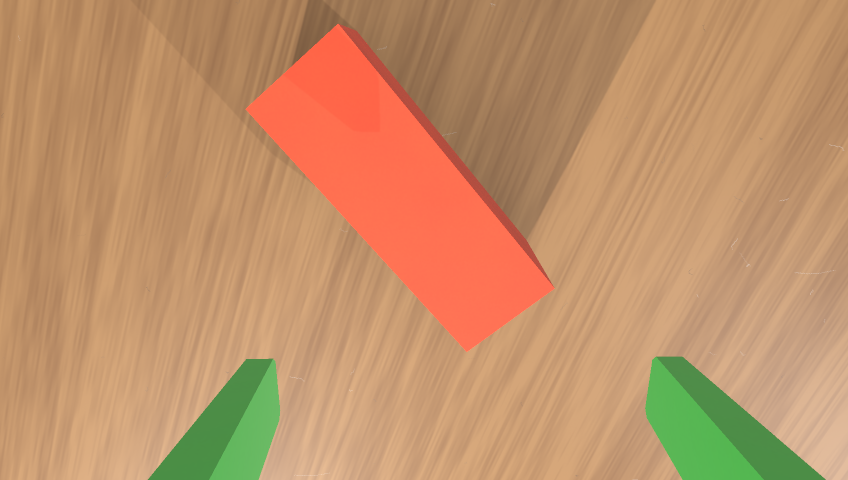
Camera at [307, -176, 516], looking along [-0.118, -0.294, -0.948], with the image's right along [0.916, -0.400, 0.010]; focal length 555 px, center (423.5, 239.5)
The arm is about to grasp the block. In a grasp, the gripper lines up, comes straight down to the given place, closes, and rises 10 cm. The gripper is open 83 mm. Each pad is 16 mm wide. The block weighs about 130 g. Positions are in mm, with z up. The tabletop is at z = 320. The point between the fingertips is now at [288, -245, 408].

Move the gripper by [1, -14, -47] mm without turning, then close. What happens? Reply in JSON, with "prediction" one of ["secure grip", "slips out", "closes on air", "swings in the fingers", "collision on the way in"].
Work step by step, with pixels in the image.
Open fingertips: [339, 334] and [605, 332]
Their height above the table: 42 mm
Way in: clear.
The fingers overlap it by 3 mm from their tips.
They meet a corner or a slope.
That's too steep for friction to hold.
Answer: {"prediction": "slips out"}

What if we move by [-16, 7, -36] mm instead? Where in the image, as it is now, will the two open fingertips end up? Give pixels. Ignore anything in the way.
[247, 315] and [538, 313]

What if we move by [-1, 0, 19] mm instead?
[251, 442] and [682, 439]
